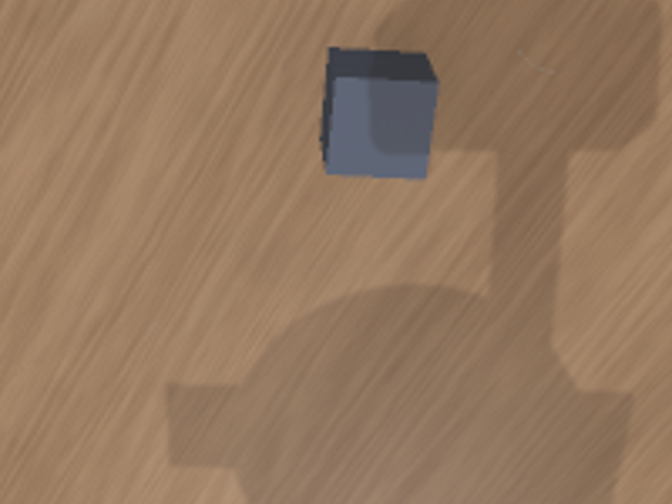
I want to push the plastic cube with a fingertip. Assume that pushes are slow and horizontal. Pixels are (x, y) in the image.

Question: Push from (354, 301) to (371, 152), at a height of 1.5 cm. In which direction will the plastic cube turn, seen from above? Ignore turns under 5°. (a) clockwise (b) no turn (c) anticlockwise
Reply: b
